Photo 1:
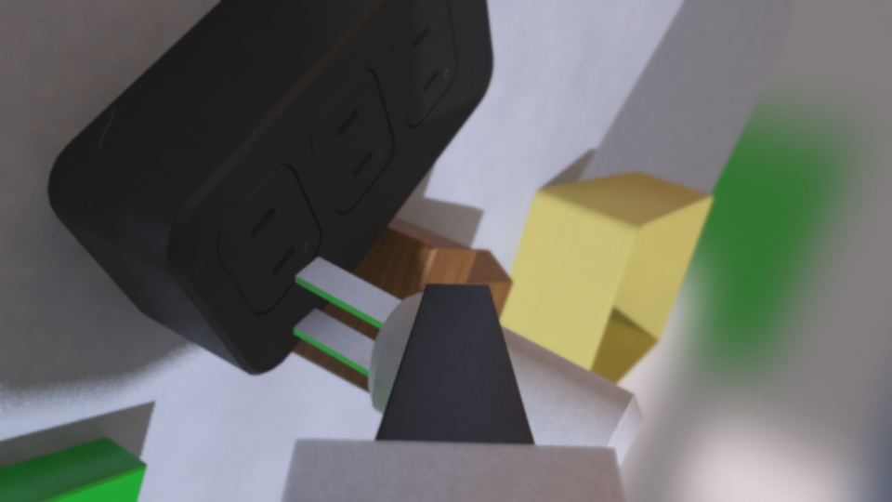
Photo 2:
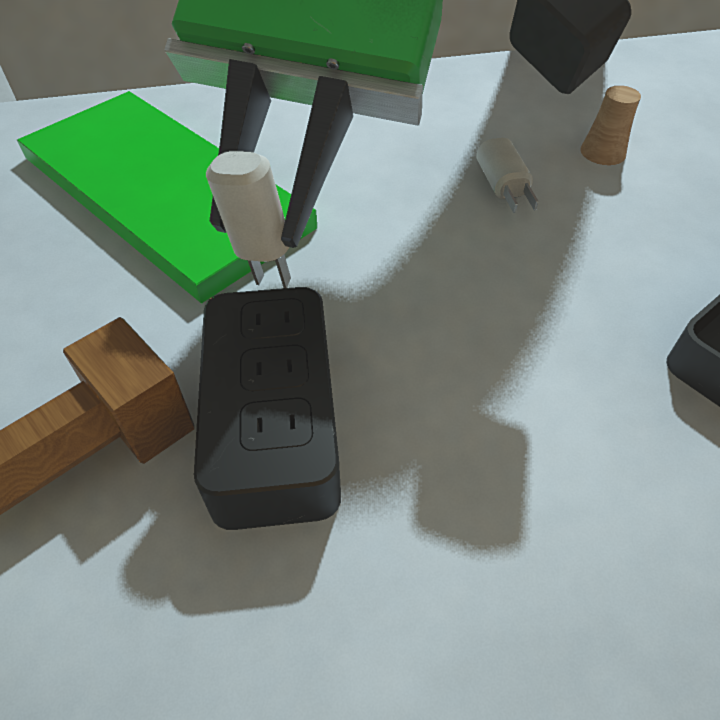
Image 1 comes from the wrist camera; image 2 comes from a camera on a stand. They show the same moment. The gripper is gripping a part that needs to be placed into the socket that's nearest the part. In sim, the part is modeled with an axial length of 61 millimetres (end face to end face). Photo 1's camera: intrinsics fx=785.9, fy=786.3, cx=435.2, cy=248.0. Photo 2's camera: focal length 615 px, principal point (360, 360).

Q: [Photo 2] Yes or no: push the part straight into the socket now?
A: No. Swing the part's rear end 7° right, pivoting on its leading end. Roll it 21° counterclockwise, as seen from its rear end. Shift the part 0.0031 m left and 0.0075 m closer to the camera. Then guide it straight in.
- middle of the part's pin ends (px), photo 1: (304, 294)
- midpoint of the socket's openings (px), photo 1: (273, 242)
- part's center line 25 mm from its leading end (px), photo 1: (422, 360)
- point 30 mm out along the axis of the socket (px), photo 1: (401, 302)
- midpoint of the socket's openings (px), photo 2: (272, 318)
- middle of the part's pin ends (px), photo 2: (273, 282)
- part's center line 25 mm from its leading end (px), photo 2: (259, 238)
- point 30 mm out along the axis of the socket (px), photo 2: (264, 268)
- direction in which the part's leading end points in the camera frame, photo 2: [0.12, 0.61, 0.79]
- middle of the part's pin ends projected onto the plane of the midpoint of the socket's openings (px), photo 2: (277, 305)
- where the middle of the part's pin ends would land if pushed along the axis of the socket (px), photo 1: (244, 265)
